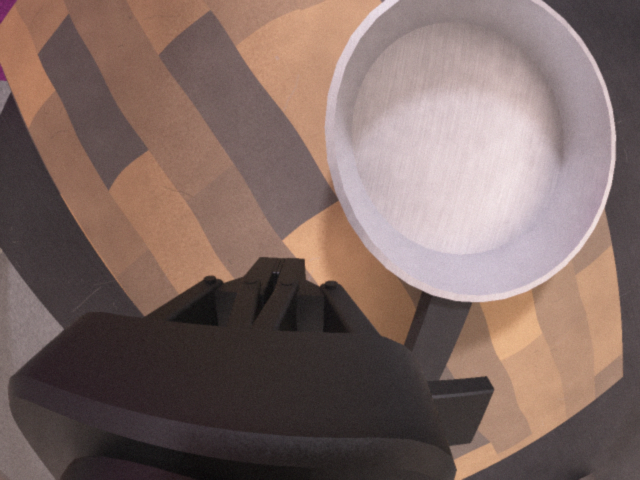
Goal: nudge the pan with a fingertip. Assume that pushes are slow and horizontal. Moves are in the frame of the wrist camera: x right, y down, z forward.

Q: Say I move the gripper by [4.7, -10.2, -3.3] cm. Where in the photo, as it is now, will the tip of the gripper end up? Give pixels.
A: [394, 31]

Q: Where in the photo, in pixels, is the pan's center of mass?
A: [473, 162]

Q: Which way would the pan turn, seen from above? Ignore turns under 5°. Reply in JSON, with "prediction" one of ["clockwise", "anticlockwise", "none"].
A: {"prediction": "clockwise"}

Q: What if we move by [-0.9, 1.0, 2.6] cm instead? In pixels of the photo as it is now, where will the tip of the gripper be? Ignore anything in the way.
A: [270, 291]

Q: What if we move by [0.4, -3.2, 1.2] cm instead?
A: [292, 209]

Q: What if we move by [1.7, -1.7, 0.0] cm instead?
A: [319, 242]

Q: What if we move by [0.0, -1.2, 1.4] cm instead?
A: [285, 251]

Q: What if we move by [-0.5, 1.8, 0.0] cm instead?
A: [270, 318]

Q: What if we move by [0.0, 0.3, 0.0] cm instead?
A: [282, 285]

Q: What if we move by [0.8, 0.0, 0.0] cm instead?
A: [299, 279]
